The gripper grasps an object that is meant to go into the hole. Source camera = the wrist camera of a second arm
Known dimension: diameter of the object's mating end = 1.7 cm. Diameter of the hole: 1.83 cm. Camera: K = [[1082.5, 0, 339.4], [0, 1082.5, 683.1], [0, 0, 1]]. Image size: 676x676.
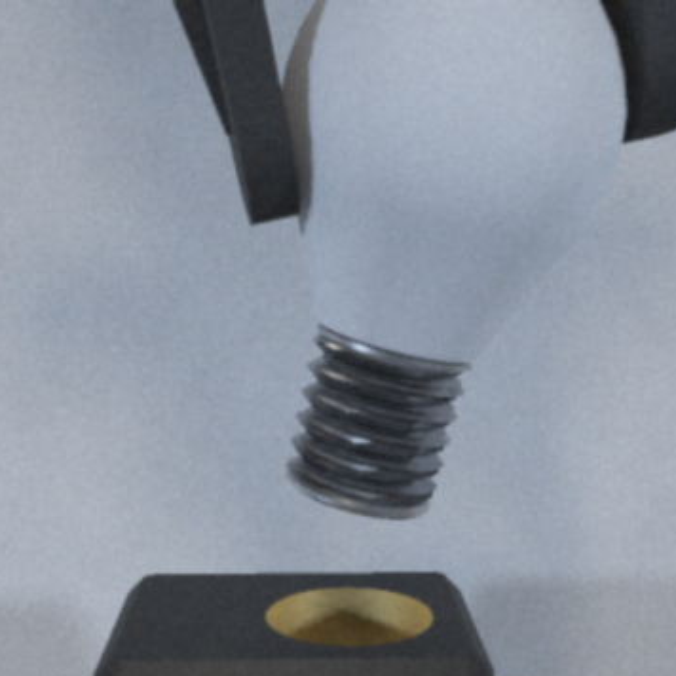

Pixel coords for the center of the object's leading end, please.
[356, 493]
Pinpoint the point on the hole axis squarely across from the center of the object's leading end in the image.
[350, 506]
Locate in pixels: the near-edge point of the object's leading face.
[356, 514]
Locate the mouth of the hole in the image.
[349, 615]
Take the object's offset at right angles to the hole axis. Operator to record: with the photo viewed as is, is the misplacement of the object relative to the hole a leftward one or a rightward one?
Rightward
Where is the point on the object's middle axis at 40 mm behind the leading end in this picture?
[458, 91]
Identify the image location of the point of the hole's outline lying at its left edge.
[266, 614]
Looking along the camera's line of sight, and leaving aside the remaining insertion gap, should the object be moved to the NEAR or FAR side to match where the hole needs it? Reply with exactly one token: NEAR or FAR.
NEAR
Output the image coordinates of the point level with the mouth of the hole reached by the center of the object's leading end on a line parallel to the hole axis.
[355, 597]
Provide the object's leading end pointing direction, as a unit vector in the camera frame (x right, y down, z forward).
[-0.23, 0.87, 0.44]
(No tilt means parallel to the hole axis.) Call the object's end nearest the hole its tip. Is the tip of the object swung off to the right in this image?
No.
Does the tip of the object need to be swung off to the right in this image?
Yes.
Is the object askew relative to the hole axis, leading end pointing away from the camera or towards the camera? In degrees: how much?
Away, 3°
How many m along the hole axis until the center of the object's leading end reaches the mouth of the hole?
0.0122 m
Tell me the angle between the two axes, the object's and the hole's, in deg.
14°
